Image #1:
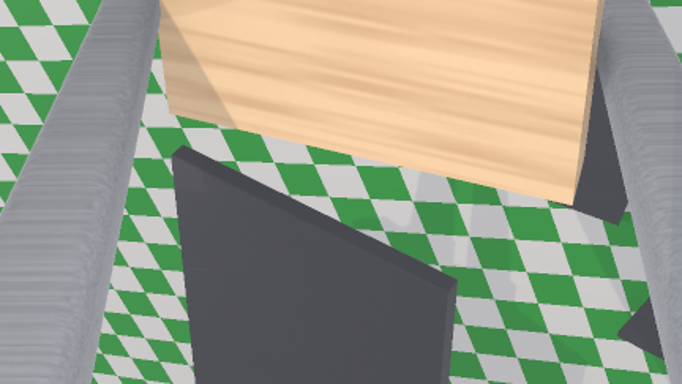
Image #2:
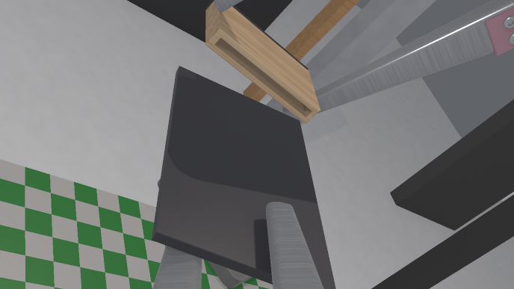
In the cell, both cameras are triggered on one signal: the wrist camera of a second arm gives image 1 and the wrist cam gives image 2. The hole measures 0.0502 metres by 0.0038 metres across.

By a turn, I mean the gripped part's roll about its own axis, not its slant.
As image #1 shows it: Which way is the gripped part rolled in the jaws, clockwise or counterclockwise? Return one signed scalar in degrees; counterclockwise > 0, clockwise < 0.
29

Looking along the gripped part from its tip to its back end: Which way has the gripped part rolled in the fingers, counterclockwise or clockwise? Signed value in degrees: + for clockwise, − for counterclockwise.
-29
